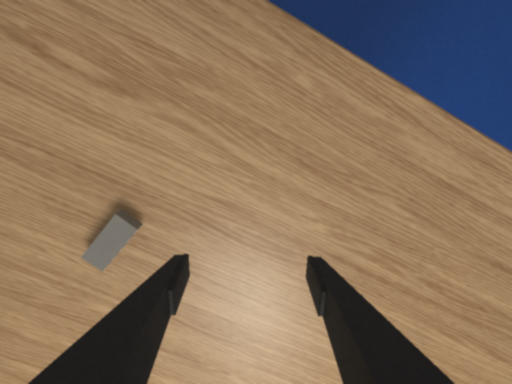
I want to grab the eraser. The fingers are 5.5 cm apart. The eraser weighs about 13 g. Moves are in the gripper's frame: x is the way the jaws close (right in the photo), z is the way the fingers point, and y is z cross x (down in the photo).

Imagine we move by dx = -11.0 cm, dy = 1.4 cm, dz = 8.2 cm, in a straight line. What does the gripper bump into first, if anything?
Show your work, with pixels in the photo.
Path of the gripper's tip: (248, 265) to (106, 219)
Height above the table: 12.1 cm to 3.9 cm
Nothing is in the way.
Answer: Nothing

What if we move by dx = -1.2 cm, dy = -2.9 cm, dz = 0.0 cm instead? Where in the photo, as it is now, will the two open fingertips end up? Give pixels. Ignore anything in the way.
(158, 207) and (284, 209)

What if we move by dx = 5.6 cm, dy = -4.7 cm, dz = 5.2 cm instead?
(296, 150) and (385, 152)
